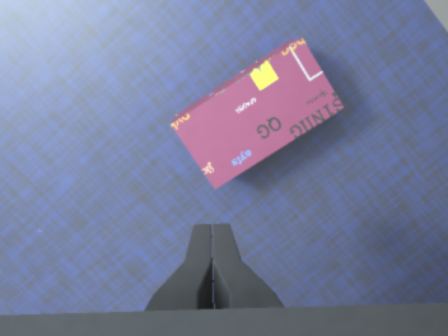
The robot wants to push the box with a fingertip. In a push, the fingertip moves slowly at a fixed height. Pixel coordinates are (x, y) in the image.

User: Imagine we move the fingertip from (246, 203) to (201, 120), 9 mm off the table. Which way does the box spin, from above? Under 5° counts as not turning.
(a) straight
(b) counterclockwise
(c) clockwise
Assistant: c
